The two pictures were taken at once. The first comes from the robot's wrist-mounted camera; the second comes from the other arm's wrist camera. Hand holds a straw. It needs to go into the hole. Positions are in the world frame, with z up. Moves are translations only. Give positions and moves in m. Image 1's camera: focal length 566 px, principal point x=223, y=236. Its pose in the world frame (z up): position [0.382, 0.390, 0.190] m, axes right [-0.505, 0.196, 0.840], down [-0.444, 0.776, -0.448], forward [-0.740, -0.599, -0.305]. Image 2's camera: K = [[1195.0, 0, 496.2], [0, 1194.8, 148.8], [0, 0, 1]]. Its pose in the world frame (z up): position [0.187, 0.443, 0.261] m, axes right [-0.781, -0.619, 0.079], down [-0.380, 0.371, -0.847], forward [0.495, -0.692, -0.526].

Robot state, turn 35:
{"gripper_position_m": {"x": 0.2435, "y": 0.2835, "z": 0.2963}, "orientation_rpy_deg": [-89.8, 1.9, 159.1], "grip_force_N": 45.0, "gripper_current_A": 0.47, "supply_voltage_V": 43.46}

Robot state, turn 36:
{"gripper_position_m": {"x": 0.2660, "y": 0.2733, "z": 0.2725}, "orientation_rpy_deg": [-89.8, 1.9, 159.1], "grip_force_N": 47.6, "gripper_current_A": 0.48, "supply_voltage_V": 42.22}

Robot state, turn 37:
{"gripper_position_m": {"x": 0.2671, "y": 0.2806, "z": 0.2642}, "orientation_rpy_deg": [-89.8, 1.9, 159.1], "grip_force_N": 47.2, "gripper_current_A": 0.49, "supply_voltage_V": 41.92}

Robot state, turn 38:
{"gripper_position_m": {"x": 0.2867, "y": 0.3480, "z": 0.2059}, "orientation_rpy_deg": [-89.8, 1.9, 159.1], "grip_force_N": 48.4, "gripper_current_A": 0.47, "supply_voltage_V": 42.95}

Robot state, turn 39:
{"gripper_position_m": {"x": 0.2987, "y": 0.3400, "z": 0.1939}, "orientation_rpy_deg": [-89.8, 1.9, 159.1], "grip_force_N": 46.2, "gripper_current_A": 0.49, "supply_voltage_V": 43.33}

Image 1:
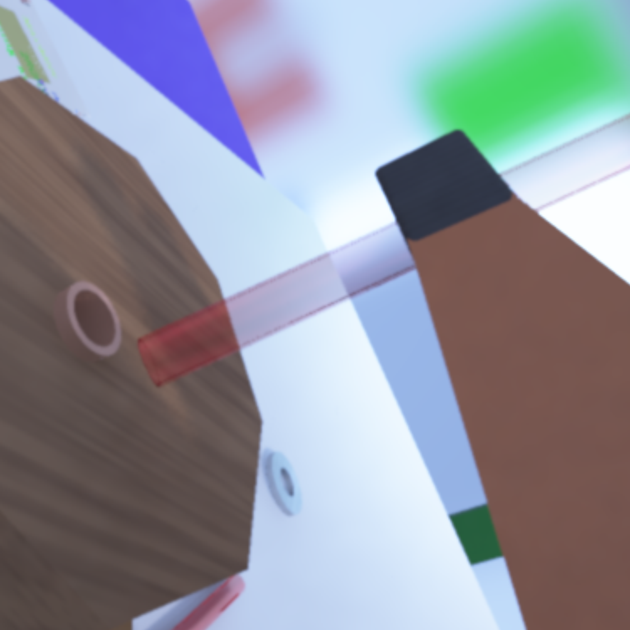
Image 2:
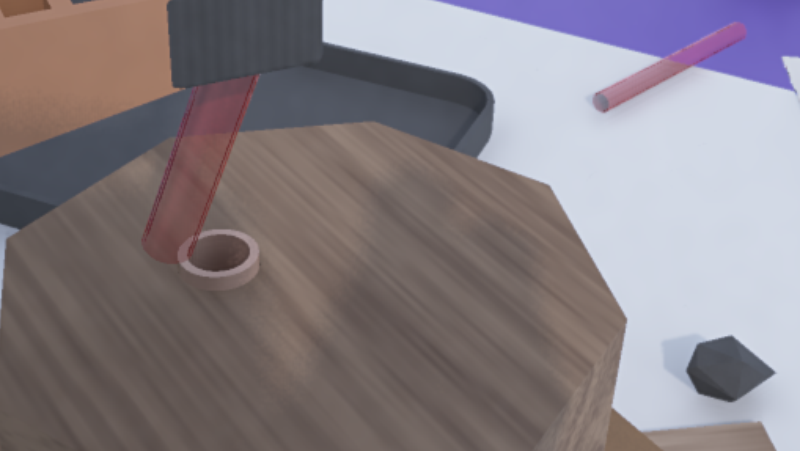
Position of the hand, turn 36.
{"x": 0.2660, "y": 0.2733, "z": 0.2725}

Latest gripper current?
0.49 A

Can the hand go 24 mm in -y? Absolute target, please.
{"x": 0.2987, "y": 0.3160, "z": 0.1939}
